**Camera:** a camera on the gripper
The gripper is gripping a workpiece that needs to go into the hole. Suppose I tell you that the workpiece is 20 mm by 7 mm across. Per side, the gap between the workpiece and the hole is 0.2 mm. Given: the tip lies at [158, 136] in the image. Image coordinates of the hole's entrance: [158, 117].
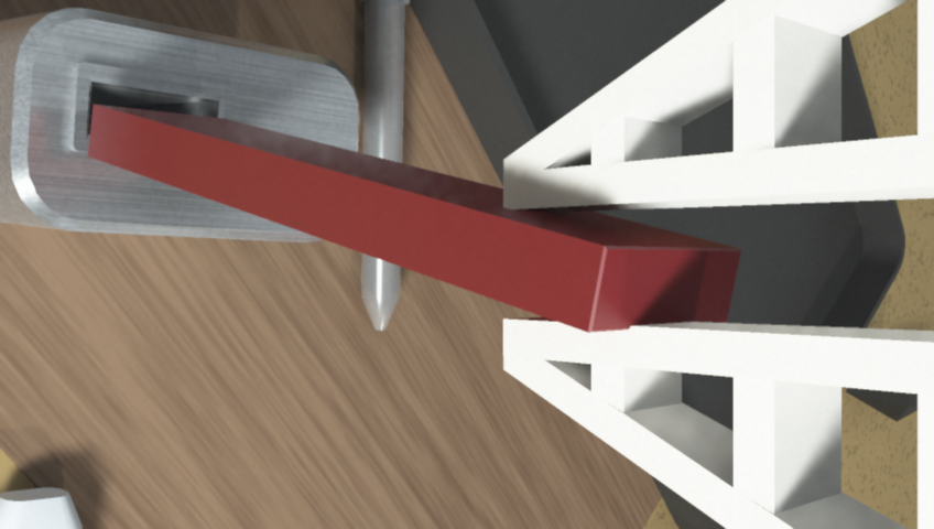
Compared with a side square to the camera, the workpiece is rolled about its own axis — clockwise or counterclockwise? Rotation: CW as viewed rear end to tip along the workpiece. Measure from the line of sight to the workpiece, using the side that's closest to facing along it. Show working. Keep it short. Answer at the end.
Across its tip, its midline runs from [155, 161] to [160, 111]
Square to the camera, that would run from [151, 160] to [164, 112]
So it's rolled about 10° counterclockwise
Answer: counterclockwise
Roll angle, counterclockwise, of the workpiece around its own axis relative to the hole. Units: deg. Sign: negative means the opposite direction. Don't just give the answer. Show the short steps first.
Across its tip, its midline runs from [155, 161] to [160, 111]
Matched to the hole, that would run from [154, 161] to [161, 111]
So it's rolled about 1° counterclockwise
Answer: 1
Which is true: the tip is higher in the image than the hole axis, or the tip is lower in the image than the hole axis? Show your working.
Tip at [158, 136], hole at [158, 117]
Gap along the axis ≈ 5.1 mm
Pushed straight in, it lands at [139, 136]
Its miss has a component of 19.1 px toward the bottom of the picture
Scale that way ≈ 7.04 px/mm
Offset = 19.1 / 7.04 = 2.7 mm
Answer: lower
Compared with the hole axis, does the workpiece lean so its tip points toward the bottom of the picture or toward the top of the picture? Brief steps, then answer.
Tip at [158, 136]
50 mm back along its center line: [386, 204]
If it were straight, that would be at [395, 134]
The difference has a component of 69.1 px toward the bottom of the picture
At about 9.3 px/mm, that's 69.1 / 9.3 = 7.4 mm
Its rear end leans asin(7.4 / 50) = 9° that way, so its tip points toward the top of the picture
Answer: up
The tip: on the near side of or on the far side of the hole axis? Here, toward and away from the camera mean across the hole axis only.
near side
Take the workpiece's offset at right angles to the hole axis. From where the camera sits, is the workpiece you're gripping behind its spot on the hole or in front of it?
In front
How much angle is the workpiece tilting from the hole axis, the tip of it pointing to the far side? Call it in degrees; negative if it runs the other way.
1
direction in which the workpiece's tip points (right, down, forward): [-0.69, -0.23, 0.69]
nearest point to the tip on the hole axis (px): [177, 116]
